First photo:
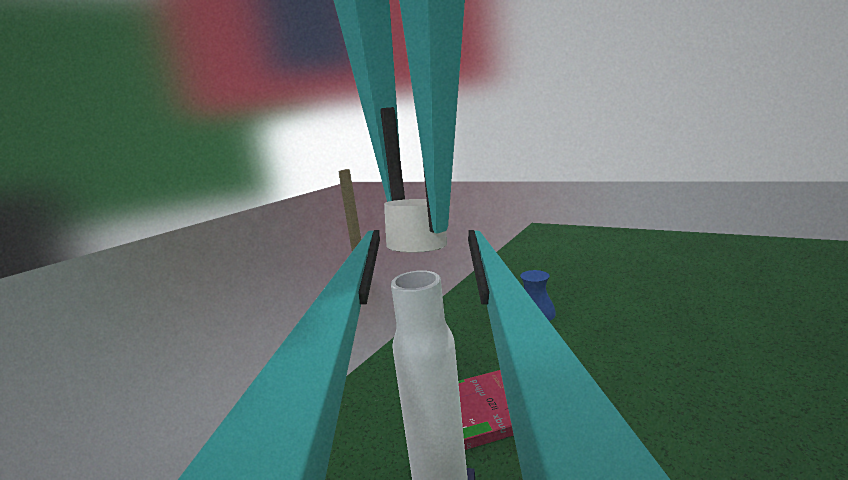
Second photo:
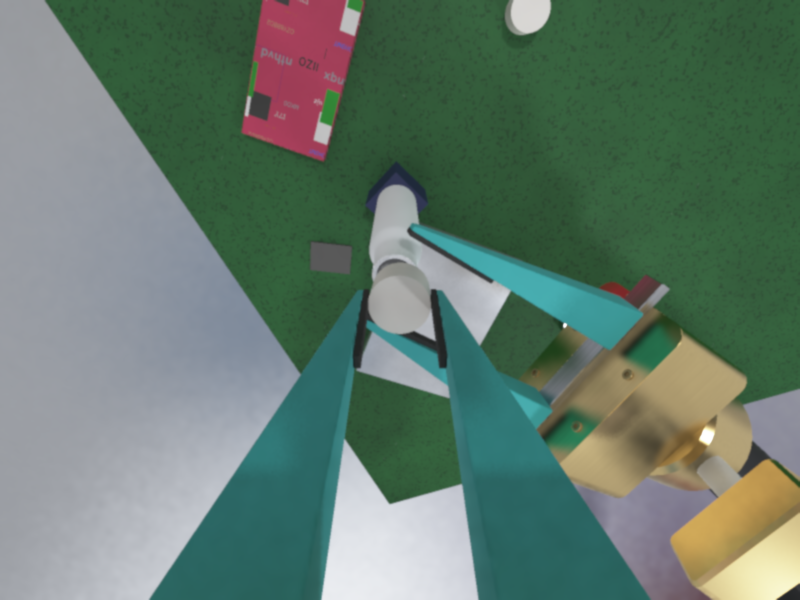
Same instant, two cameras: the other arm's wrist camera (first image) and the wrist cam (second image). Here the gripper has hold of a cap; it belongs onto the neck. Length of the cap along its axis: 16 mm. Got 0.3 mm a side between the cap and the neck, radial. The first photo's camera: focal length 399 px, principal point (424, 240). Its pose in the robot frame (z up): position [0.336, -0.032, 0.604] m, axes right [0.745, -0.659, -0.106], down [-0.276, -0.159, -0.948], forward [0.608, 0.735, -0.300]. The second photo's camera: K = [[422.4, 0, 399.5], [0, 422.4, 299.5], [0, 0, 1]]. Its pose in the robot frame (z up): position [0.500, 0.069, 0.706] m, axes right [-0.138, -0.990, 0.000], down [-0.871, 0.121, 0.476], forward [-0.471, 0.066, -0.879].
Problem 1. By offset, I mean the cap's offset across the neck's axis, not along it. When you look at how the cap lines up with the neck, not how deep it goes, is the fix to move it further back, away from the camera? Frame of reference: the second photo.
Yes
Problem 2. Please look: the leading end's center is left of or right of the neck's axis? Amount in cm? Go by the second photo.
right, 0.26 cm
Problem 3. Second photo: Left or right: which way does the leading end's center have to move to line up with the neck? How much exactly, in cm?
left, 0.26 cm
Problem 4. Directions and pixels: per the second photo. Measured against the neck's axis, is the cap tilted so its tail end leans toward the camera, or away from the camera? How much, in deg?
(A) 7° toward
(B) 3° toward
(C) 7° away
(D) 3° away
A
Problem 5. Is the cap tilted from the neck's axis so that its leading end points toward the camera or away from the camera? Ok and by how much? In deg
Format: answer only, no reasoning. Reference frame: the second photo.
away, 7°
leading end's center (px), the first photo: (416, 245)
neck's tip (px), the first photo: (415, 279)
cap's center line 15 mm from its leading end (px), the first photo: (415, 205)
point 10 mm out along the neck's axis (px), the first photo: (412, 255)
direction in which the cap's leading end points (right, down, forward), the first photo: [0.03, 0.98, 0.21]
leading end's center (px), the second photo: (401, 289)
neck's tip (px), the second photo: (394, 275)
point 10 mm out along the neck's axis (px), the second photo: (394, 286)
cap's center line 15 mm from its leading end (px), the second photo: (399, 304)
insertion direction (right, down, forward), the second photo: [0.00, -0.48, 0.88]
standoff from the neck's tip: 1.46 cm
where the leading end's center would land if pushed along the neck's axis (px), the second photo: (400, 274)
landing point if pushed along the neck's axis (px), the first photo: (420, 281)
